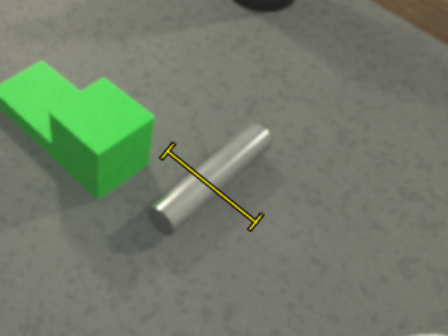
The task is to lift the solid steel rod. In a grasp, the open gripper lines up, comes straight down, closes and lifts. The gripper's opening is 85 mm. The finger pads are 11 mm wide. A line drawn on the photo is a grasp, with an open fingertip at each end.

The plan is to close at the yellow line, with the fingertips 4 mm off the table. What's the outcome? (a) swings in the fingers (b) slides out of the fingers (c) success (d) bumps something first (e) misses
c
